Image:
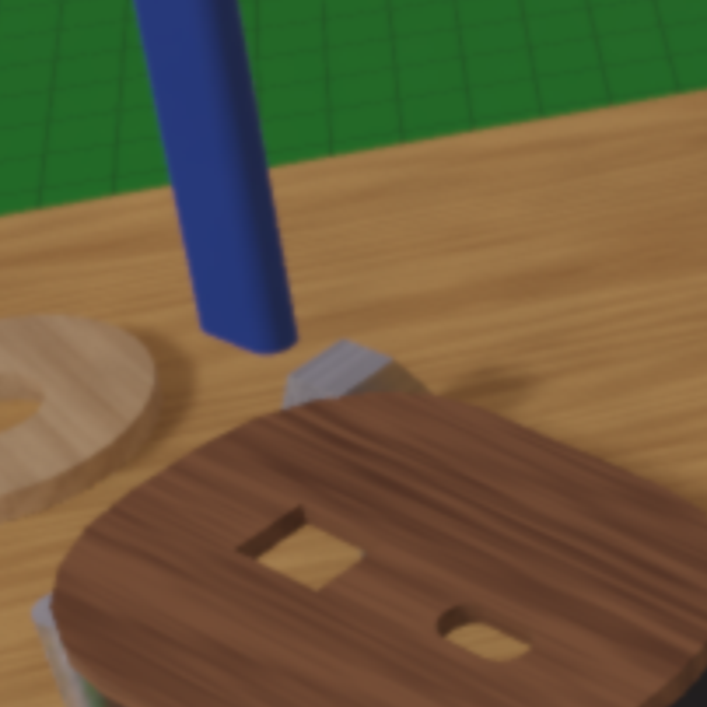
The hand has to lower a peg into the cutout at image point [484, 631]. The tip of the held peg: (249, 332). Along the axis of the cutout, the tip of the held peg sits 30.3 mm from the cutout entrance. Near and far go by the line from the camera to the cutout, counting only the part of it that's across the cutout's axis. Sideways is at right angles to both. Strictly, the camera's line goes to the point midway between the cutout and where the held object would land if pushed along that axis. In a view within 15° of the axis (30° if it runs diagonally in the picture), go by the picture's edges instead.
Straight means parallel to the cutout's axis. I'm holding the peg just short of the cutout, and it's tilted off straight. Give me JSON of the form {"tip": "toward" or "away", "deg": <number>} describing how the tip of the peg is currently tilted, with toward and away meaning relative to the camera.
{"tip": "toward", "deg": 1.5}
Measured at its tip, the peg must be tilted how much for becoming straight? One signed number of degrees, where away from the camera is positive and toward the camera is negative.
+1.5°
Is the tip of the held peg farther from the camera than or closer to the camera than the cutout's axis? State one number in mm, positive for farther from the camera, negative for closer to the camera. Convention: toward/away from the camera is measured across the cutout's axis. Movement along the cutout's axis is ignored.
5.2
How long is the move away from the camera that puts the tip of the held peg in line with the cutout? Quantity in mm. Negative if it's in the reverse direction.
-5.2
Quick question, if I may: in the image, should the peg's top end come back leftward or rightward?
It should come back 4.1° leftward.
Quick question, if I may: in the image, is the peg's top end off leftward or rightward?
It is off 4.1° rightward.
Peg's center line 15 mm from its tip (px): (216, 158)
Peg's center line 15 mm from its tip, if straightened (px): (201, 164)
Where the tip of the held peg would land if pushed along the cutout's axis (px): (334, 631)
